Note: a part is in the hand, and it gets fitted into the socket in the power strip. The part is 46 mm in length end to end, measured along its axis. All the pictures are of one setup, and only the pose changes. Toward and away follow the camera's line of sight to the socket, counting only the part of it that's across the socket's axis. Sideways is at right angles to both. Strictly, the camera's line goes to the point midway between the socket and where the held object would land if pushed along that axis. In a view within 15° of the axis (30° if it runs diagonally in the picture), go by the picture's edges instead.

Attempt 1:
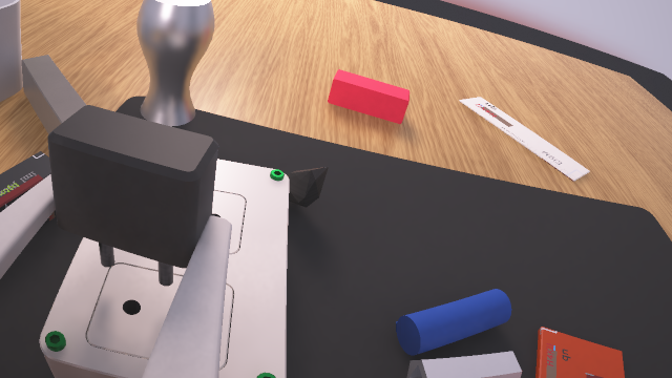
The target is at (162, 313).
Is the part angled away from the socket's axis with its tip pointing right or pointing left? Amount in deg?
left, 1°

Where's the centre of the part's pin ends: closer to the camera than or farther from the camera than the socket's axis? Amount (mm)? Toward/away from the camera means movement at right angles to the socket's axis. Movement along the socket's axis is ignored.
farther, 10 mm
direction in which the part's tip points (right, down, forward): [-0.24, 0.90, 0.35]

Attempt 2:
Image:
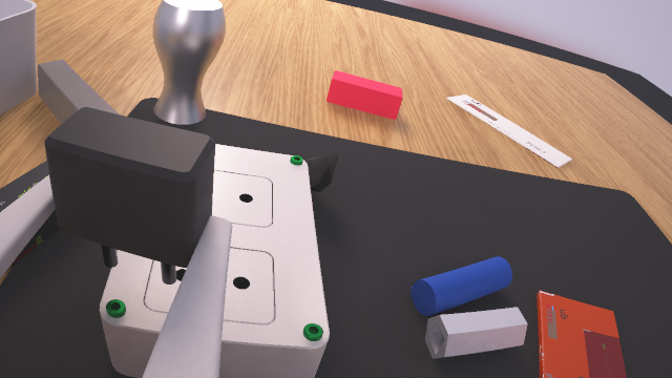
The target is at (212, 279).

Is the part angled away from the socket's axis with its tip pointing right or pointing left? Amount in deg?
right, 2°

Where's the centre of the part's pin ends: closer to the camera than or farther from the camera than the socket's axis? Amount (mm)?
closer, 6 mm
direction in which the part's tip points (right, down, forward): [-0.21, 0.90, 0.39]

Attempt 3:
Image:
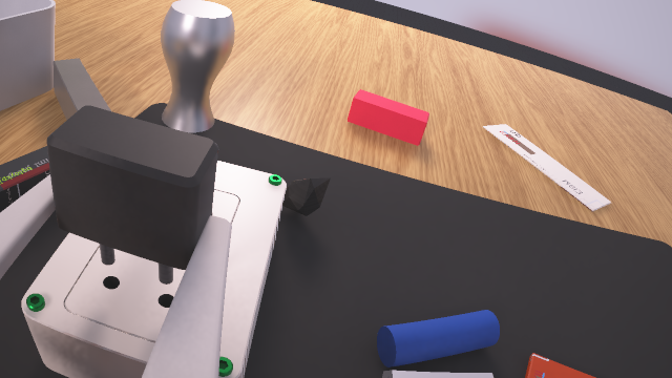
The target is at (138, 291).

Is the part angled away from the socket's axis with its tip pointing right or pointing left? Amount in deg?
0°

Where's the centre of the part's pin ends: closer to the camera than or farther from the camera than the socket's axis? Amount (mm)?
0 mm
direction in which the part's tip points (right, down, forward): [-0.26, 0.88, 0.39]

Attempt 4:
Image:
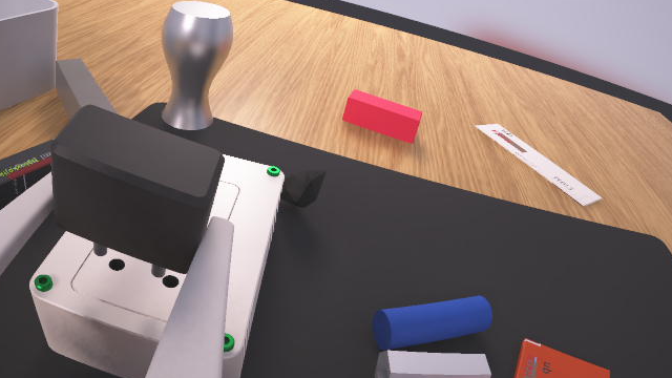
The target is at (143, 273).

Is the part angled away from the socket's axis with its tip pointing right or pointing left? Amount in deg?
left, 5°

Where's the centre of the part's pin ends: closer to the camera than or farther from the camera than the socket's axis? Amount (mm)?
closer, 4 mm
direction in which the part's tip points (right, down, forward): [-0.39, 0.80, 0.45]
